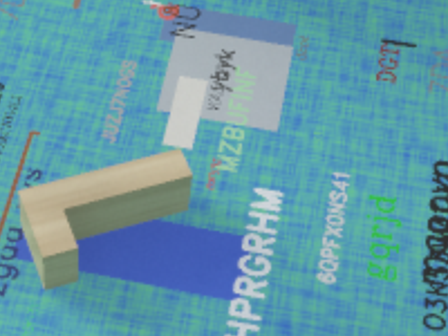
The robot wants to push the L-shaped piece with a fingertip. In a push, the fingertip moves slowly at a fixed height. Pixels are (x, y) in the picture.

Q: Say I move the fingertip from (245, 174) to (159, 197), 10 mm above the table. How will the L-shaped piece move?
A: It slides along with almost no turn.
